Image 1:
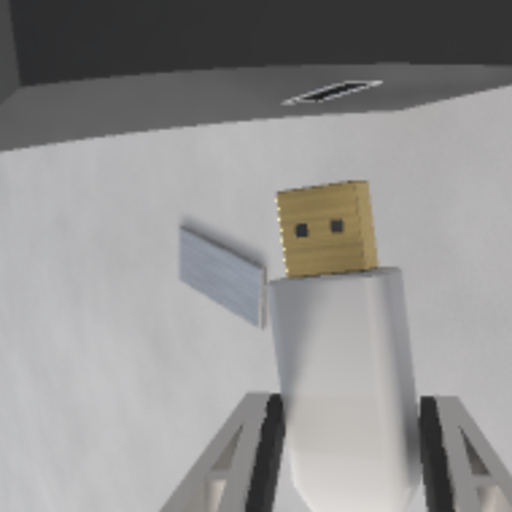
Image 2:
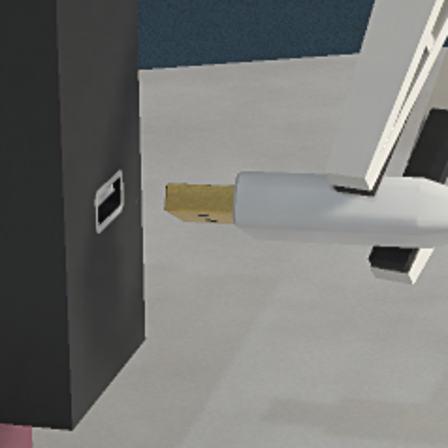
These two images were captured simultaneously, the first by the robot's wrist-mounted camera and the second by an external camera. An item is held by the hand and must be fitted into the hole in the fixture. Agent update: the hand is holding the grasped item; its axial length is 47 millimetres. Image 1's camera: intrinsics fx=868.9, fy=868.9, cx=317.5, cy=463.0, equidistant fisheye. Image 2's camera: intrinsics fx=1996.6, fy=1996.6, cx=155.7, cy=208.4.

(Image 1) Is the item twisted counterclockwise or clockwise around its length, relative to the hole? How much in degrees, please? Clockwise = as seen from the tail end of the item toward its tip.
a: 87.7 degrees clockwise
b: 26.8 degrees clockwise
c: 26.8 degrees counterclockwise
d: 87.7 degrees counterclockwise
b

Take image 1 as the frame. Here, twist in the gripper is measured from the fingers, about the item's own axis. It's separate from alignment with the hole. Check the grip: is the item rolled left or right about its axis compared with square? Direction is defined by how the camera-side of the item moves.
left

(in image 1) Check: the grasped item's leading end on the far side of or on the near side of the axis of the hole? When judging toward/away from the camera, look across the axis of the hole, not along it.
far side

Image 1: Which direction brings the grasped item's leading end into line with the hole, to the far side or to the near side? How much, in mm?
1.6 mm to the near side

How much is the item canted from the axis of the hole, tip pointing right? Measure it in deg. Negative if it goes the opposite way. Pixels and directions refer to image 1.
1.2

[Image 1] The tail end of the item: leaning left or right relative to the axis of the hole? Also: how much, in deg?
1.2 degrees left

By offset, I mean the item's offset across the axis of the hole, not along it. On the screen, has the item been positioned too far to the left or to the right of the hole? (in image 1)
It has been positioned too far to the left.

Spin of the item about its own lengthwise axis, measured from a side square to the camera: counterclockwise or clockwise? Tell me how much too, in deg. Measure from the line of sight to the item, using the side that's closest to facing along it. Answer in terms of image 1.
26.8 degrees counterclockwise
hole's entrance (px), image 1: (331, 92)
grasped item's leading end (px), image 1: (321, 185)
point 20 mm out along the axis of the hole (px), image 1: (353, 239)
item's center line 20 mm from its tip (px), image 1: (339, 331)
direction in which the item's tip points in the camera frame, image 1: [-0.13, -0.95, -0.27]
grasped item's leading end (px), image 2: (174, 202)
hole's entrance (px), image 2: (109, 201)
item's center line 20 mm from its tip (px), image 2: (295, 208)
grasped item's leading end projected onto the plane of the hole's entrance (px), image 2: (103, 198)
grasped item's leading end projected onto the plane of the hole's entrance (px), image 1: (307, 97)
